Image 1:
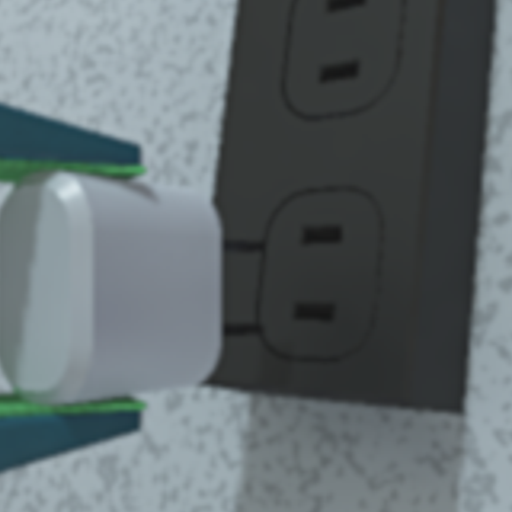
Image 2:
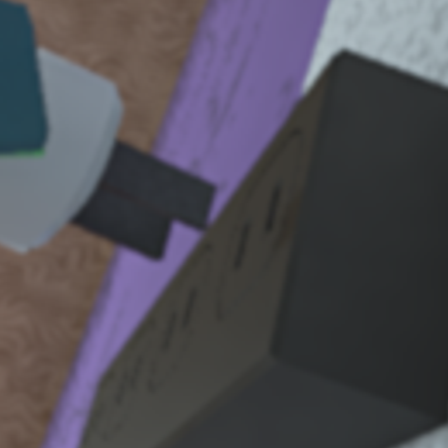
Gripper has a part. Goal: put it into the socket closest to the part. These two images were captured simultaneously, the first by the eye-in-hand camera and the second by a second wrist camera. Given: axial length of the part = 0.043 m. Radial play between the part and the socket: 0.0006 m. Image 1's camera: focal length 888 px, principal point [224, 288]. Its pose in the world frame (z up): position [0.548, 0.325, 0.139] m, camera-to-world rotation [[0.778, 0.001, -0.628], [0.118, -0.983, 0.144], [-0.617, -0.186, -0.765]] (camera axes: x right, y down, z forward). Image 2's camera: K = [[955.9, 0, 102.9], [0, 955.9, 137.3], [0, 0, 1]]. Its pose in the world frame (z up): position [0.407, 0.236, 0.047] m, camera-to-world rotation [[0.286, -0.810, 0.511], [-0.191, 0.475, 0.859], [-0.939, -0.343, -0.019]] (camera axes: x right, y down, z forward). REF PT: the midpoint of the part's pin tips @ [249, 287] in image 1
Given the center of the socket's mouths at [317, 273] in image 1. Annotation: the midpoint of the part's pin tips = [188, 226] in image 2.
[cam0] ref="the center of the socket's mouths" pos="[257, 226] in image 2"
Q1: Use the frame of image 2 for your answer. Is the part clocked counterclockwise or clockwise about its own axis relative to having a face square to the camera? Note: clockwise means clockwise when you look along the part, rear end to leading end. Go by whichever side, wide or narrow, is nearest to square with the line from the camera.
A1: Counterclockwise

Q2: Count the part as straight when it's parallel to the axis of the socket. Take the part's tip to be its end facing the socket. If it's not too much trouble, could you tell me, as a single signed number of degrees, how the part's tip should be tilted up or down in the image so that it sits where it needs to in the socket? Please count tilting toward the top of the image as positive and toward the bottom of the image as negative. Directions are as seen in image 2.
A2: +4°

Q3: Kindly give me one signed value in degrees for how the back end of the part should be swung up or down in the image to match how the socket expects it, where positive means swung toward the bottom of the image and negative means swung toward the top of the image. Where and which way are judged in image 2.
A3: +4°

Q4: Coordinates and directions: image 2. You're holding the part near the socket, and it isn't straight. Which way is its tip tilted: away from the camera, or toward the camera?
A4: away

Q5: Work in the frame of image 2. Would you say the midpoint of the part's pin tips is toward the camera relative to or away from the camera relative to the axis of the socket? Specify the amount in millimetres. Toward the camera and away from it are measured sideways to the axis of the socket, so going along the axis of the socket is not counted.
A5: Toward, 6.5 mm

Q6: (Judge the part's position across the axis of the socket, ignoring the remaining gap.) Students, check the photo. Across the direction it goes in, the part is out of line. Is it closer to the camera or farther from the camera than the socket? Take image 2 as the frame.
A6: Closer

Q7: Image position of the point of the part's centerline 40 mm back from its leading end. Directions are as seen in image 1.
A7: [47, 287]

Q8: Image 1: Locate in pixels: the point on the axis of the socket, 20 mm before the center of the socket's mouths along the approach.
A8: [242, 245]

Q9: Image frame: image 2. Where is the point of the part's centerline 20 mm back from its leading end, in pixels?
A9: [48, 162]

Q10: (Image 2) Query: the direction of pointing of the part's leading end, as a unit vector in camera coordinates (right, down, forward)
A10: [0.89, 0.41, 0.19]

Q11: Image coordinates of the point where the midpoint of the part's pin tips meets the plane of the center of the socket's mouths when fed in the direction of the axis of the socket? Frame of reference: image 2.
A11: [258, 251]

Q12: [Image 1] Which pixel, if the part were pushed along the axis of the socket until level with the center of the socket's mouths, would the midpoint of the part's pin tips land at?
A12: [284, 298]
